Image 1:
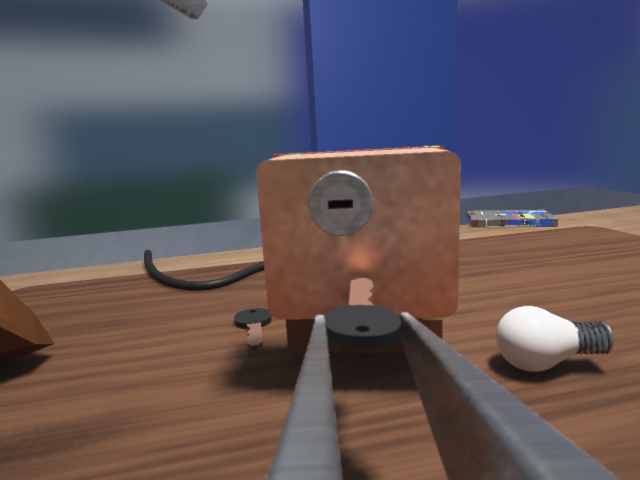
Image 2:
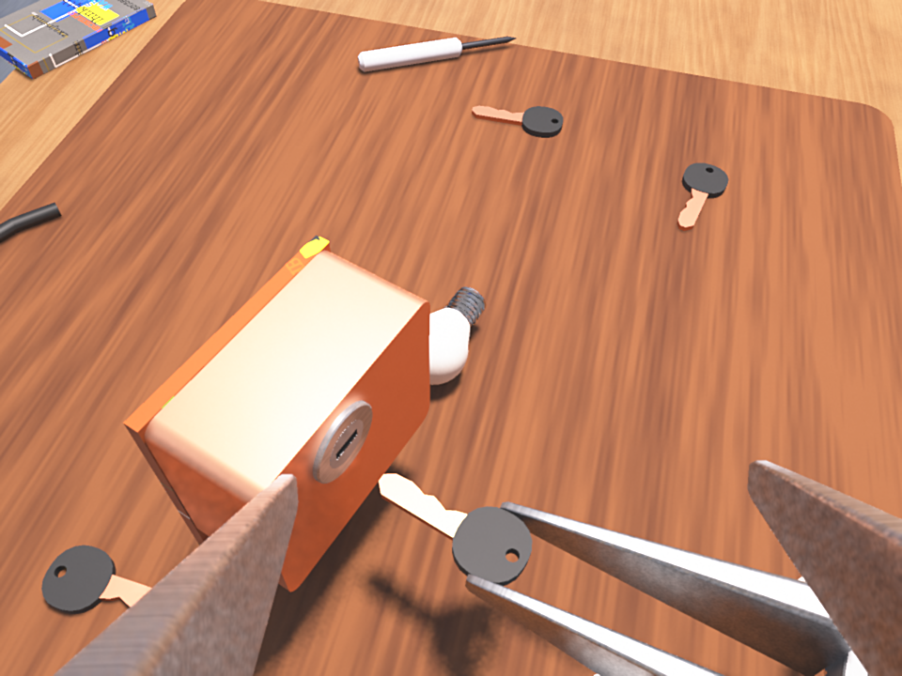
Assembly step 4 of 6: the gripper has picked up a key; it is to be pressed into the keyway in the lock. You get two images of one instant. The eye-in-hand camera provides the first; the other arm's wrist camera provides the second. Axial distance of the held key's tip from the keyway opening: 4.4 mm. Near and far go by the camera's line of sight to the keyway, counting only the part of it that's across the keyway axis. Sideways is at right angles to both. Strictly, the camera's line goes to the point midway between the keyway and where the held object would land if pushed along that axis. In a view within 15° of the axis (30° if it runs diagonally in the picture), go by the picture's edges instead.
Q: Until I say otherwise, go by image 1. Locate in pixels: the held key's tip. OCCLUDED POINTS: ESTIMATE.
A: (362, 281)
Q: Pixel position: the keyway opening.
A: (340, 204)
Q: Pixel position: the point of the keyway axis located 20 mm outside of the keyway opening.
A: (337, 214)
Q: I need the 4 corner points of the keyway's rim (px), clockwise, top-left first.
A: (327, 200), (352, 199), (353, 208), (328, 209)
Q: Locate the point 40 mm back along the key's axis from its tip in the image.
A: (362, 328)
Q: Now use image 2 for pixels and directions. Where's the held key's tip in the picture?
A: (381, 479)
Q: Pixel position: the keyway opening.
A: (346, 444)
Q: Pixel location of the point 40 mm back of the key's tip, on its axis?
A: (498, 550)
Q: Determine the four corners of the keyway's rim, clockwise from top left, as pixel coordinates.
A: (356, 428), (357, 434), (336, 460), (335, 454)
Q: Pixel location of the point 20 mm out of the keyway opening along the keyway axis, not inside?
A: (410, 481)
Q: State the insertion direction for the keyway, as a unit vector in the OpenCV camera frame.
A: [-0.85, -0.44, 0.30]
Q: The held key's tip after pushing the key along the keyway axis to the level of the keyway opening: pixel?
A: (369, 472)
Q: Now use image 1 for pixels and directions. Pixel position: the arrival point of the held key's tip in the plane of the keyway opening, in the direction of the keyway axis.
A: (362, 277)
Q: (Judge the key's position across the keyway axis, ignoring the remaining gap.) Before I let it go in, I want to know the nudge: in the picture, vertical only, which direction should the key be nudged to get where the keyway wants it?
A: Up
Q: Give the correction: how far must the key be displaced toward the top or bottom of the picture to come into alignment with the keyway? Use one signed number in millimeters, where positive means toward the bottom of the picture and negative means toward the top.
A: -28 mm
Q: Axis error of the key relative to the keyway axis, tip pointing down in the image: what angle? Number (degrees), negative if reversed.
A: 0
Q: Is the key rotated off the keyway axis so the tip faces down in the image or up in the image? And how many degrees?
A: 0°
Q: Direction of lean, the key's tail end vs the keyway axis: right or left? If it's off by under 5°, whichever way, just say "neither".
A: neither
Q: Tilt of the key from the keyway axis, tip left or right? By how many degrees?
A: 0°
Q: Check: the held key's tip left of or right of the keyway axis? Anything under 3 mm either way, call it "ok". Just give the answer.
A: right
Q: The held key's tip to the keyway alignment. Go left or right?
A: left
